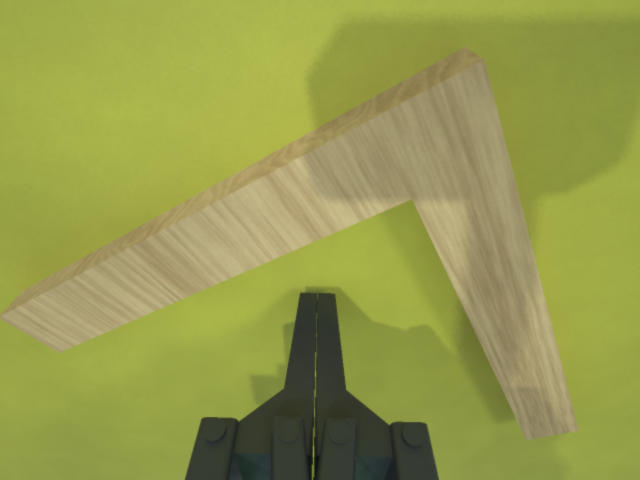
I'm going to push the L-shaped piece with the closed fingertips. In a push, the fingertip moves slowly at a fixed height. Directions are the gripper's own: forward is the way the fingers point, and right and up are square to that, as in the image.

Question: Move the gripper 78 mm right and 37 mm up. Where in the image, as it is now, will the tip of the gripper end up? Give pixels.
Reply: [627, 229]

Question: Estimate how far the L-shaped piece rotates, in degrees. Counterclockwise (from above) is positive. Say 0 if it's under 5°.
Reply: 0

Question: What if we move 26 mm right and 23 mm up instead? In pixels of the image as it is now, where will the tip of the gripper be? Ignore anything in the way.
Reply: [411, 264]

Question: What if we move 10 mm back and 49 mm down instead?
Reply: [314, 421]

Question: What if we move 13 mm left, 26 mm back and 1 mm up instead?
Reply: [265, 392]
